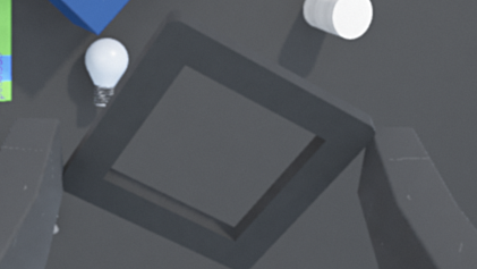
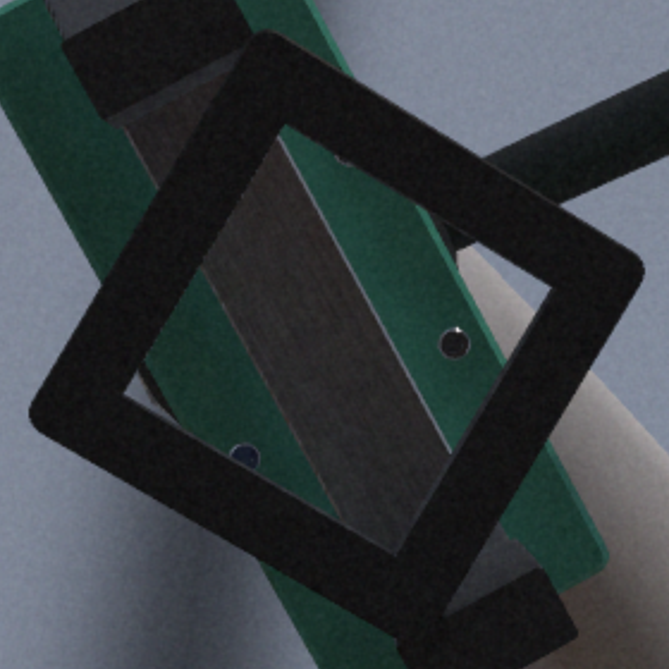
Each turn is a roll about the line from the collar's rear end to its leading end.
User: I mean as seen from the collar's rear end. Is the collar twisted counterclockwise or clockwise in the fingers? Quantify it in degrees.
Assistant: Clockwise, 30.4 degrees

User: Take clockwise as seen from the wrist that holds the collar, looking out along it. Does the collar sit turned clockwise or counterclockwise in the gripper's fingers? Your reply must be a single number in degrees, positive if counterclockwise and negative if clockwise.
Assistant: -30.4

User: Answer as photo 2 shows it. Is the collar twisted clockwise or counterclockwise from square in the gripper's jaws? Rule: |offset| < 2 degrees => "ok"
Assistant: Counterclockwise

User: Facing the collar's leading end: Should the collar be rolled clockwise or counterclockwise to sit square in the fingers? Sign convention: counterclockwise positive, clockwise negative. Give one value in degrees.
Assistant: -30.4
